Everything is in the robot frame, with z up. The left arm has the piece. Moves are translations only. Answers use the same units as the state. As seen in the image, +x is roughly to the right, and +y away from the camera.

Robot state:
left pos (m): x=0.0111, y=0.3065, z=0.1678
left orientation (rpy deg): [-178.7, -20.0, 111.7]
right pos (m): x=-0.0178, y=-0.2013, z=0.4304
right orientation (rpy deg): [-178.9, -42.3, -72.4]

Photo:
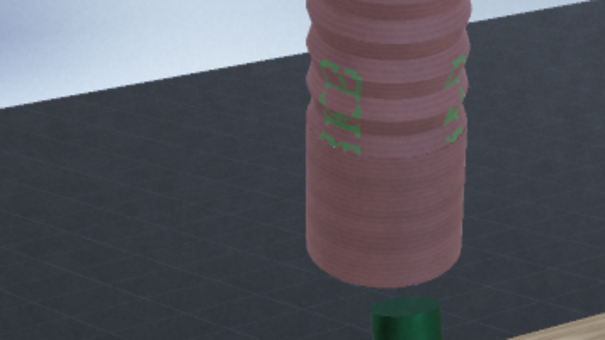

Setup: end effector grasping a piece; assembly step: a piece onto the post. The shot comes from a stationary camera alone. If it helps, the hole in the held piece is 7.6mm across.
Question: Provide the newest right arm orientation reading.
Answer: [-178.9, -42.3, -72.4]
